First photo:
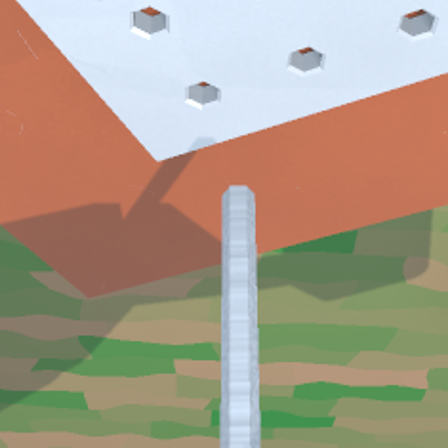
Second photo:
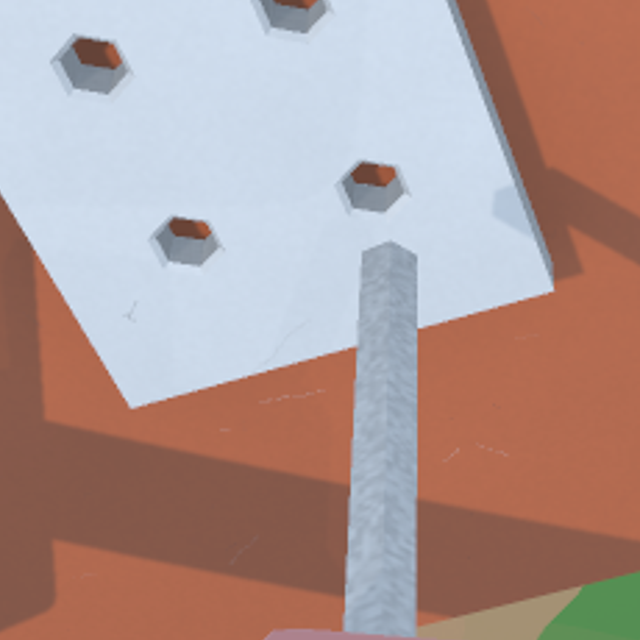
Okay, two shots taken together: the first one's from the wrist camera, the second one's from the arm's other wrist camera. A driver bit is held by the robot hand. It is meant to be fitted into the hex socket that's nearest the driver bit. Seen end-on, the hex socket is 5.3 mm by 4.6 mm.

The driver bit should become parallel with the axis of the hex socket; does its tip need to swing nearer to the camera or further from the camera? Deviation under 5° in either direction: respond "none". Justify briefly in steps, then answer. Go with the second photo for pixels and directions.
Tip at (388, 264)
30 mm back along its center line: (381, 549)
If it were straight, that would be at (382, 554)
The difference has a component of 4.5 px nearer to the camera
At about 11.92 px/mm, that's 4.5 / 11.92 = 0.4 mm
Its tail end leans asin(0.4 / 30) = 1° that way, so its tip points further from the camera
So: none
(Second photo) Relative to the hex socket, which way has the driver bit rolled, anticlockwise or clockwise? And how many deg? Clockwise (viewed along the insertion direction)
clockwise, 24°
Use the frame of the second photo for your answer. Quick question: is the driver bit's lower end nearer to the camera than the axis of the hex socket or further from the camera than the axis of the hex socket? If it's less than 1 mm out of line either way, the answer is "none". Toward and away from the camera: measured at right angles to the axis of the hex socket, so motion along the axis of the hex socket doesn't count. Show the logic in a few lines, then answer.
The second photo: tip at (388, 264), hex socket at (373, 191)
The first photo: tip at (238, 193), hex socket at (202, 95)
Let g be the gap along the axis, d the offset away from the second photo's camera, and s the offset to the right in the second photo
s ≈ 1.4 mm
In the second photo it looks 5.2 mm out along the axis: 0.54 g + 0.84 d - 0.01 s = 5.2
In the first photo it looks 13.8 mm out along the axis: 0.73 g + 0.09 d + 0.68 s = 13.8
Solving: g = 18.3 mm, d = -5.5 mm
So: nearer
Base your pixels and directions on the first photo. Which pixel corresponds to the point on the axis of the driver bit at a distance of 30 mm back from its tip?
(240, 391)
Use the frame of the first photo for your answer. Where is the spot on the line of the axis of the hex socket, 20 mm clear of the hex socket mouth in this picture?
(197, 197)
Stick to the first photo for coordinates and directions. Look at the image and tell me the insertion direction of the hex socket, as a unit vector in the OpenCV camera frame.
[-0.02, -0.75, 0.67]
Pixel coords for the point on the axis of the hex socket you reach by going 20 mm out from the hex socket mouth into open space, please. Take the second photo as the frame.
(368, 339)
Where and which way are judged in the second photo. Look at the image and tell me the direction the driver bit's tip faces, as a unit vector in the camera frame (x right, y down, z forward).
[-0.05, -0.64, 0.77]
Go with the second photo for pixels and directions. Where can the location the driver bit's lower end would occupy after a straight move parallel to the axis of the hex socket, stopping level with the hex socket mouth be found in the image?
(391, 132)
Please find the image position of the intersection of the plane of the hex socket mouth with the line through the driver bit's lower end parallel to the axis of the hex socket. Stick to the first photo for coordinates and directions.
(239, 100)
